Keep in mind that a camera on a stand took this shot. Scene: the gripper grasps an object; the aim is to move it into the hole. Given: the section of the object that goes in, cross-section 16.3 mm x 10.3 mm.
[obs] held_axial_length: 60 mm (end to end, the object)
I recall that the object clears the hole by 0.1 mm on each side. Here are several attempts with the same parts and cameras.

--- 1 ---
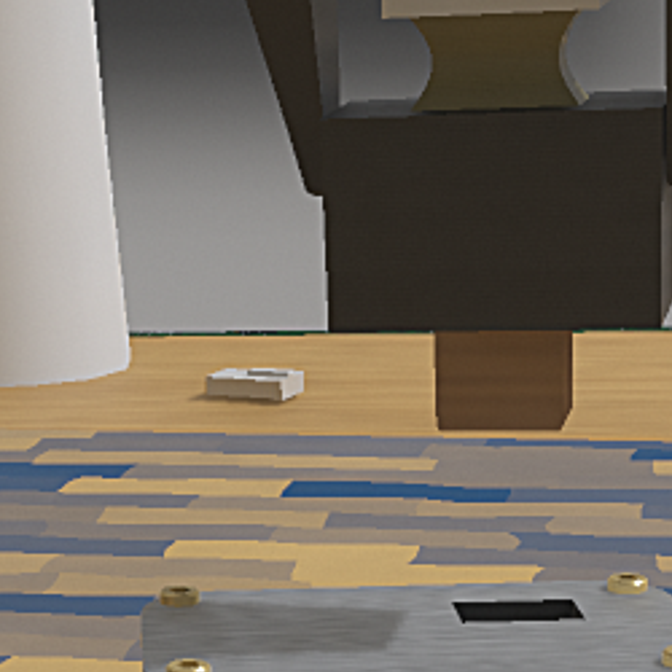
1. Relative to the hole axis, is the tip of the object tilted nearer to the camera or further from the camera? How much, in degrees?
Further, 2.1°
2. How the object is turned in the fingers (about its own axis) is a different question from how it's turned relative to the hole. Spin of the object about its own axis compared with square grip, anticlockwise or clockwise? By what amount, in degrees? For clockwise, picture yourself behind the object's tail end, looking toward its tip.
Clockwise, 1.0°
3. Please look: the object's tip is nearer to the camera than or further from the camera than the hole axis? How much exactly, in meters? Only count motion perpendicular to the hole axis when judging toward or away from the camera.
Nearer, 0.0032 m
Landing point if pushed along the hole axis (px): (500, 617)

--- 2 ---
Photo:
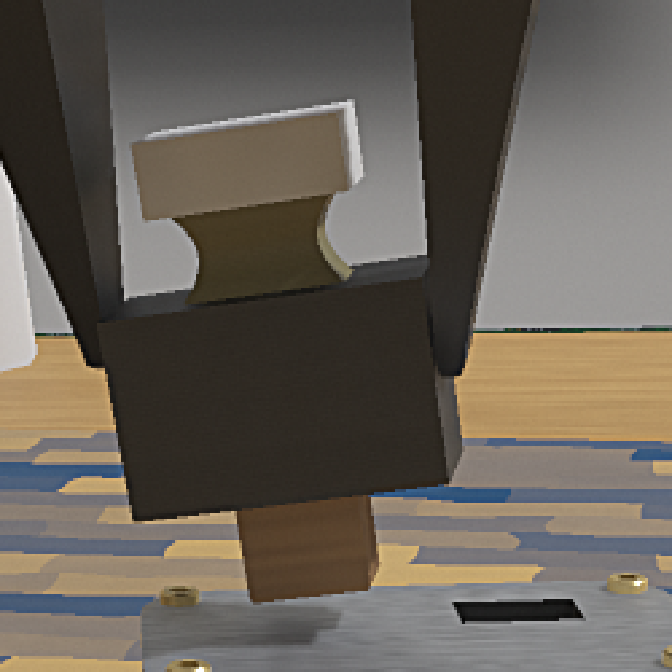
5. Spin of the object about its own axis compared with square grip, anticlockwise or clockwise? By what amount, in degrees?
Anticlockwise, 2.7°
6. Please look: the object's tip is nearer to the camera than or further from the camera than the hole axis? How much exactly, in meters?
Nearer, 0.0039 m
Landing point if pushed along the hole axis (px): (316, 617)

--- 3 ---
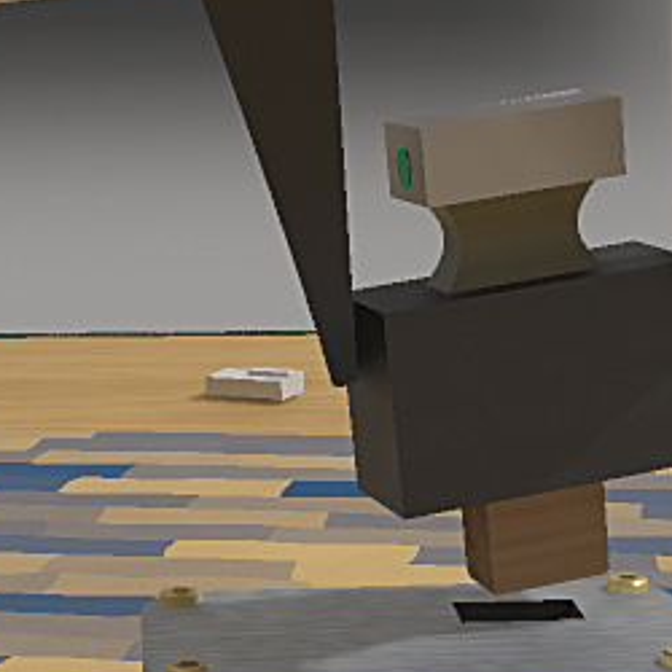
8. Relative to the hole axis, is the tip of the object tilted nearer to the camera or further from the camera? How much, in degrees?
Further, 2.2°
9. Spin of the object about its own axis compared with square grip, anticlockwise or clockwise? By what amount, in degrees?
Anticlockwise, 12.1°
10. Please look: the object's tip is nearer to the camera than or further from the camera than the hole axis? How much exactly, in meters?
Nearer, 0.0016 m
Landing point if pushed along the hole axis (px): (537, 614)

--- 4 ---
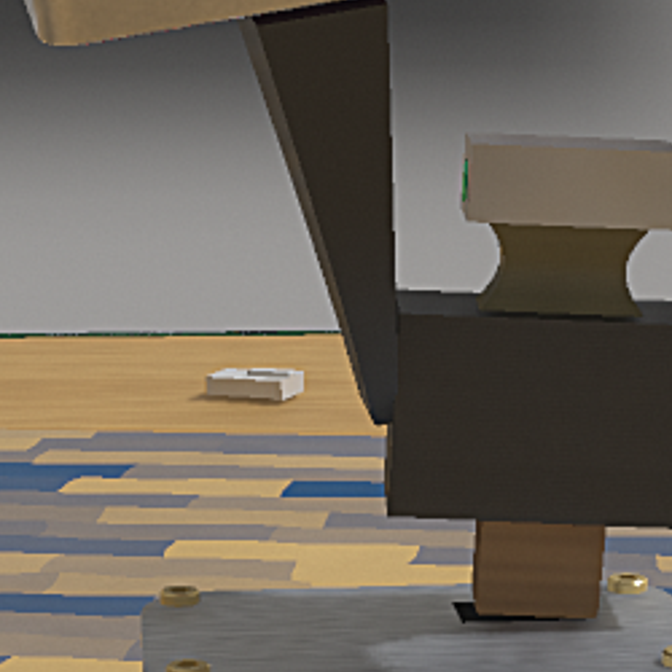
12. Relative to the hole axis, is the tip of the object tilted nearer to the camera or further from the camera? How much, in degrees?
Further, 0.6°
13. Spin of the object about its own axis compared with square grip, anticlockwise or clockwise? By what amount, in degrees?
Clockwise, 10.4°
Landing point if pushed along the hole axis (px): (533, 610)

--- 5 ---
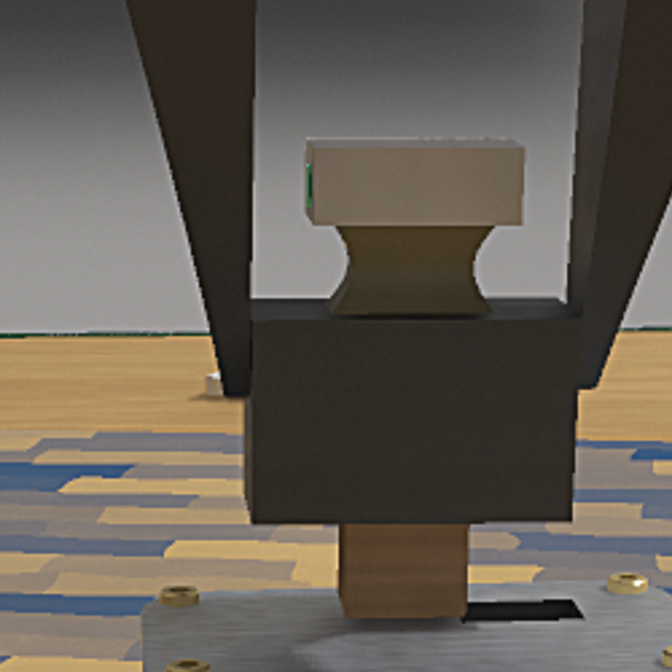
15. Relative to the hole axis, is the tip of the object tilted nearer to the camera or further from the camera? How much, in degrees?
Nearer, 0.1°
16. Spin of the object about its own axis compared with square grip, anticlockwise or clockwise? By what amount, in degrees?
0.0°
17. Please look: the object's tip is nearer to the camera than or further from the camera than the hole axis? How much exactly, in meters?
Nearer, 0.0020 m
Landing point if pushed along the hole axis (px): (401, 613)

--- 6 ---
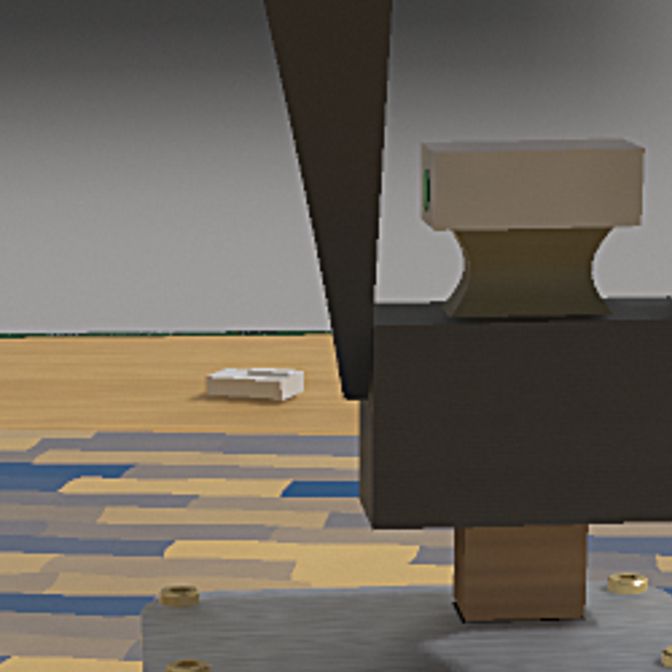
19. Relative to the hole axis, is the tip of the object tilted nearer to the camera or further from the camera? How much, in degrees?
0.0°
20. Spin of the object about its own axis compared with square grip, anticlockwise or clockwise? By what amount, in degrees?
0.0°
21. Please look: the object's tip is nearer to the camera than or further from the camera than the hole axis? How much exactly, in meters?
0.0000 m
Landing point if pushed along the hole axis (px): (518, 610)

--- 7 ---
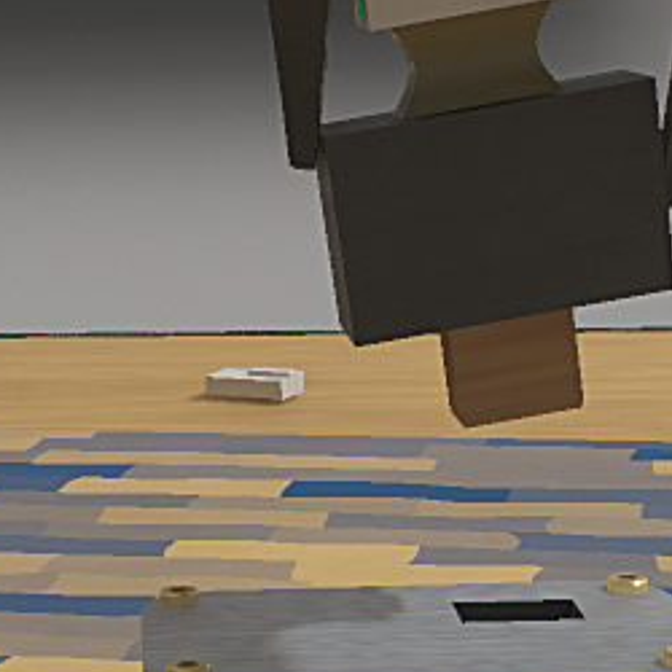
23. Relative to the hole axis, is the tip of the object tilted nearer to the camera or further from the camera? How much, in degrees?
Further, 1.1°
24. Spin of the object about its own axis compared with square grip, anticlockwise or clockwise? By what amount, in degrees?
Anticlockwise, 7.6°
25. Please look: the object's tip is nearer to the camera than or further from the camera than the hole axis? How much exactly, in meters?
Further, 0.0045 m
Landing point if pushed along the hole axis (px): (511, 602)

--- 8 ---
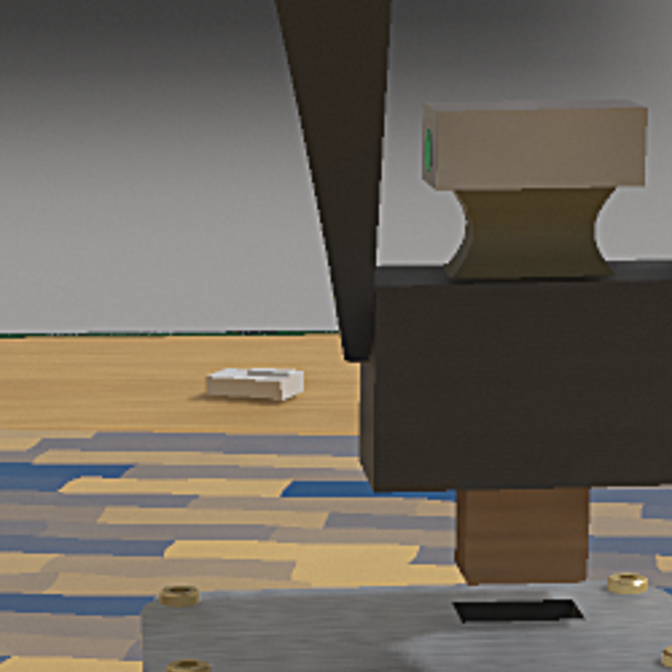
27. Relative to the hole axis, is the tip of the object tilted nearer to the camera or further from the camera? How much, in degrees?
0.0°
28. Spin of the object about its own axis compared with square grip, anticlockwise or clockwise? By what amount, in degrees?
0.0°
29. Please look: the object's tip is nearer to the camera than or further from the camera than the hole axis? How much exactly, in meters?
0.0000 m
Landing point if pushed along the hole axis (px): (519, 610)
